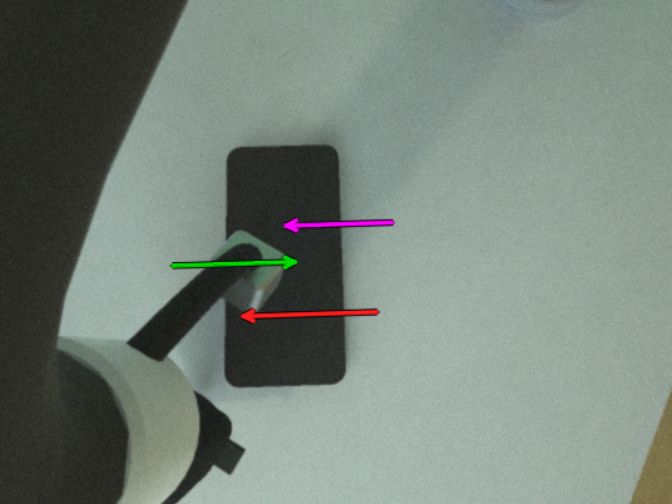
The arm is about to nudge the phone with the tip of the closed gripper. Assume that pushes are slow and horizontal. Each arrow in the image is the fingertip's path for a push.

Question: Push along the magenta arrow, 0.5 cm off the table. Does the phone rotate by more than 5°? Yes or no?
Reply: Yes
